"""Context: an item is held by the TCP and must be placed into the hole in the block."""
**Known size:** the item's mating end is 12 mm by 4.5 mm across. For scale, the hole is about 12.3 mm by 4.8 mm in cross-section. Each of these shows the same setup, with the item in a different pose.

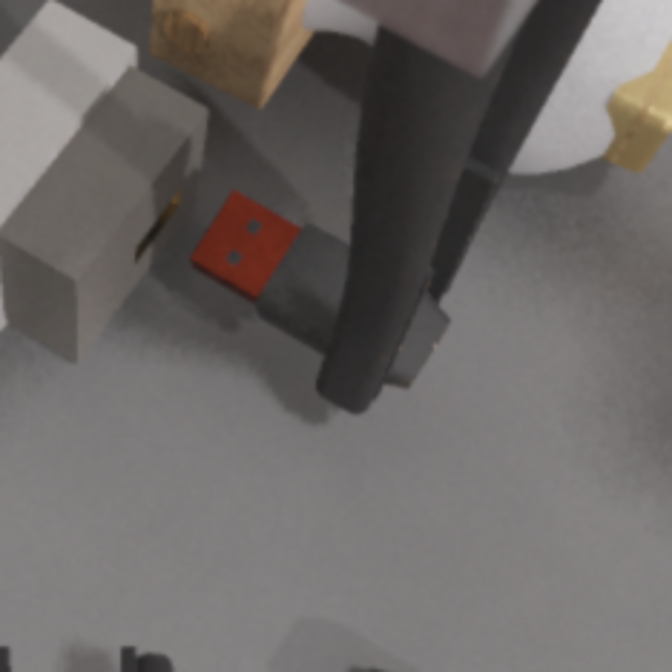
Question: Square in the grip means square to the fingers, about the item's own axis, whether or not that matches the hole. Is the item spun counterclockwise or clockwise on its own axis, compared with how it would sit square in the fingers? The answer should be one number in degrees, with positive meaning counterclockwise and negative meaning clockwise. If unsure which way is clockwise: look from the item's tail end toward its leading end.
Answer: 16
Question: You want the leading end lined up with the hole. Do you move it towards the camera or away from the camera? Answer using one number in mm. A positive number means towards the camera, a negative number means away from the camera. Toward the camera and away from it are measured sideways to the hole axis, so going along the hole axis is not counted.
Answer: -2.7
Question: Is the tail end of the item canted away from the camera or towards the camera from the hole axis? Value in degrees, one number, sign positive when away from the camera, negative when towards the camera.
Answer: 0
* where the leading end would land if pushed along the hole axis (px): x=165, y=201

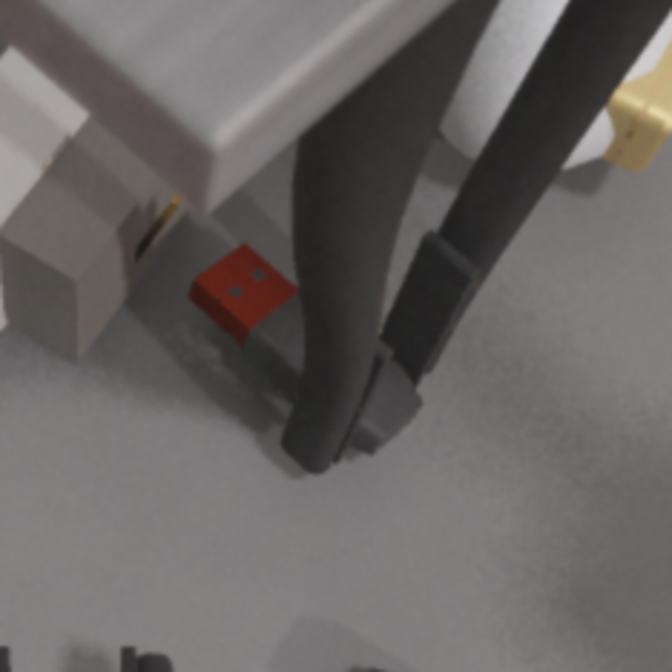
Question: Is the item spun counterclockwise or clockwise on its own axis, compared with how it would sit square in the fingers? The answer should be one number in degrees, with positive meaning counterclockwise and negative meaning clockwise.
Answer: -14
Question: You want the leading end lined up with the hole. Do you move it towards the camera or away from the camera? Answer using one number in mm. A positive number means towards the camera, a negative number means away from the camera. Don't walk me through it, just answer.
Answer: 1.6
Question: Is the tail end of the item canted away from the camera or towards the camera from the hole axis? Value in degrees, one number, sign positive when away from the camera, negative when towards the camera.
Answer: -5
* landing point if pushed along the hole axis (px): x=156, y=234

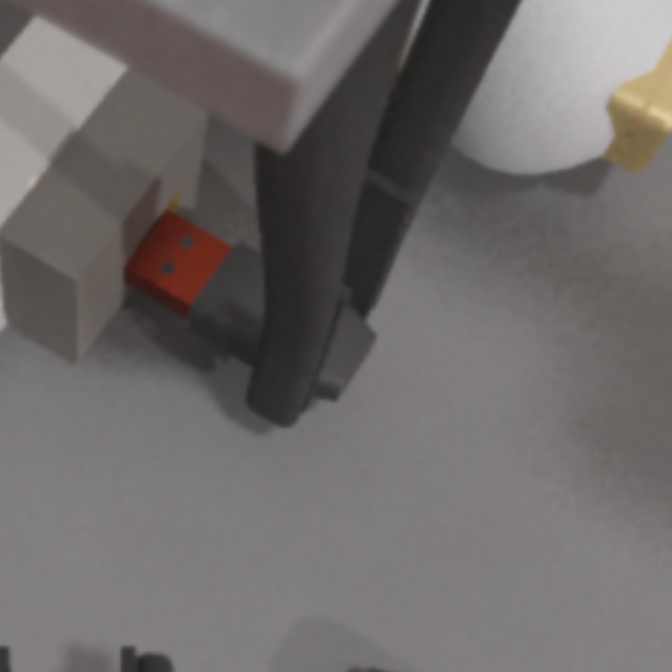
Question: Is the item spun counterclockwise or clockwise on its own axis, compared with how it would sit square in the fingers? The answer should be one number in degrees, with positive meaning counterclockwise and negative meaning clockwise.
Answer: 0
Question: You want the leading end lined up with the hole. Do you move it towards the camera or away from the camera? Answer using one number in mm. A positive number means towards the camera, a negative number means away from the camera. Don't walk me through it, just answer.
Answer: -2.1
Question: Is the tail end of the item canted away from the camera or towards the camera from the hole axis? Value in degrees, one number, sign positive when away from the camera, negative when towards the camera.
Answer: 0
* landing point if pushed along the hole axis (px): x=143, y=244

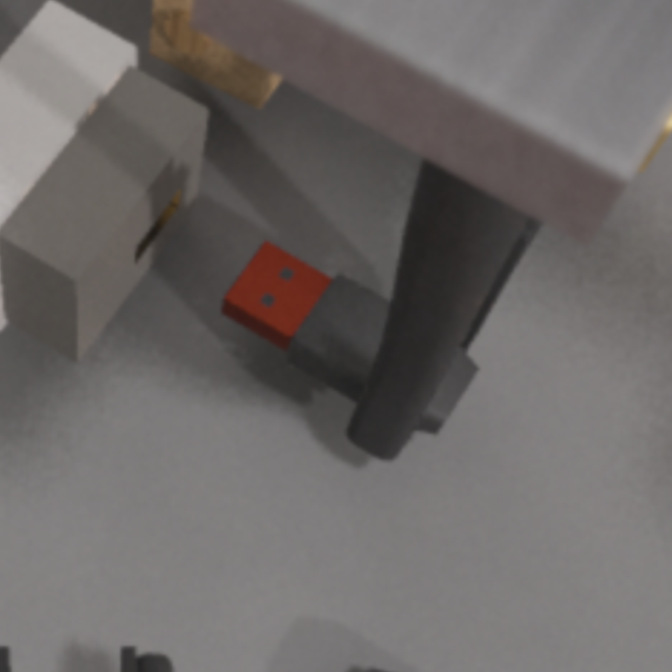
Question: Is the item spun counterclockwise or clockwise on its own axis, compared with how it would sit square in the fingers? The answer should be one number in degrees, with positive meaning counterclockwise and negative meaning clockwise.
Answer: 0
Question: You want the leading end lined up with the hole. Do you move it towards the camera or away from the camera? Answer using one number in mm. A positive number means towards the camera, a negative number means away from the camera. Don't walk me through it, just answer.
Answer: 0.0
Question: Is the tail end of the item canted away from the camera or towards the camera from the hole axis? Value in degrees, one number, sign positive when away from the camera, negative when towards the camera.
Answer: 0
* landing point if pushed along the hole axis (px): x=157, y=226

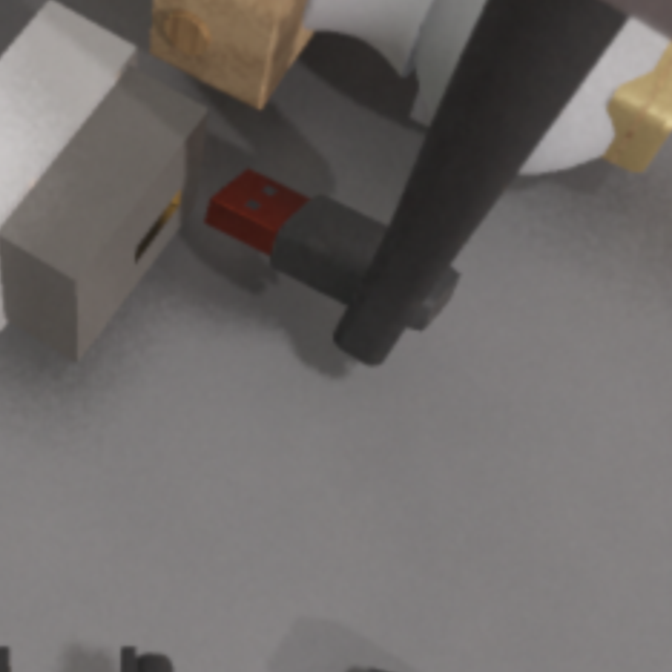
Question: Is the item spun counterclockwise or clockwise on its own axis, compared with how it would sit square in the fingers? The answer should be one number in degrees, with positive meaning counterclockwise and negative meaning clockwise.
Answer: -23
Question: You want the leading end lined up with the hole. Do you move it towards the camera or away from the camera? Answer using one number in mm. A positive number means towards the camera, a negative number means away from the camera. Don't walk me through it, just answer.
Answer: 4.8
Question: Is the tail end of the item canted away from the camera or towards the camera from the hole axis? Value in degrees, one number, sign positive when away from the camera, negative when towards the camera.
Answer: -5
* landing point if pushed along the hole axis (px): x=194, y=176
